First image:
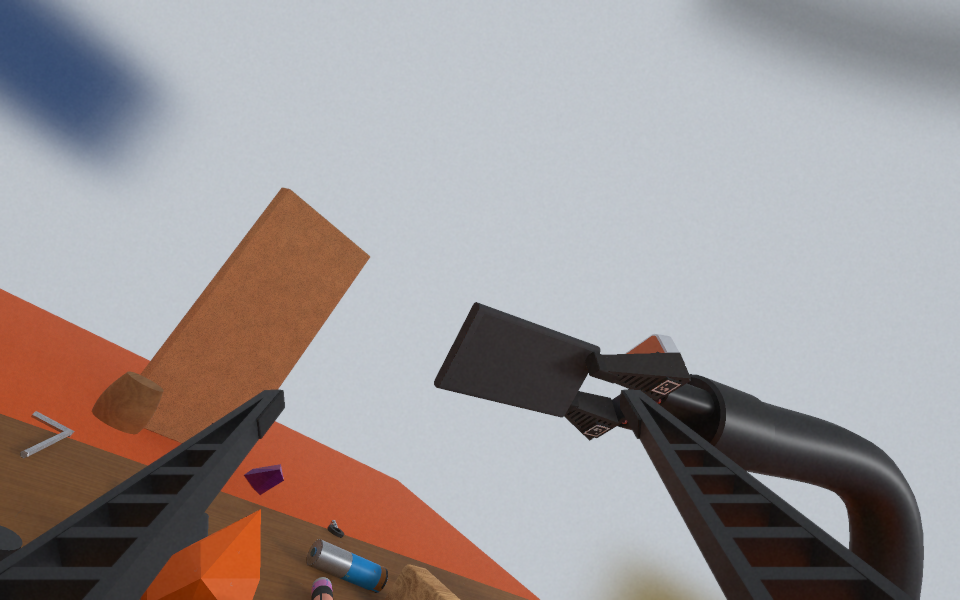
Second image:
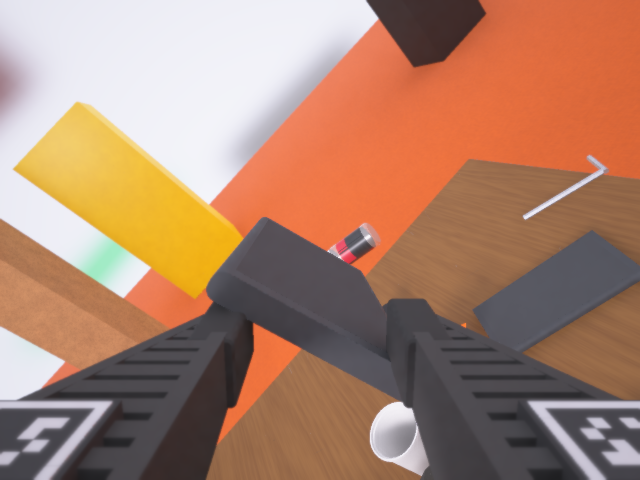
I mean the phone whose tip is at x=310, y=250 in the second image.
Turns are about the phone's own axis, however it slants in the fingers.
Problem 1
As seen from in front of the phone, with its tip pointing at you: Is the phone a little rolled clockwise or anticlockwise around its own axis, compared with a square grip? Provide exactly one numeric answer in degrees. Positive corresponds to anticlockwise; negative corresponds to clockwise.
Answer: 30

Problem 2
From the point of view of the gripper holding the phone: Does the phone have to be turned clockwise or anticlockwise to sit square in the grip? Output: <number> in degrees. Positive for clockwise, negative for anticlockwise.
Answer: -30

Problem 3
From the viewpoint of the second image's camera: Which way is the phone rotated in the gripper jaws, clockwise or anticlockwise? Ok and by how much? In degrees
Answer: clockwise, 30°
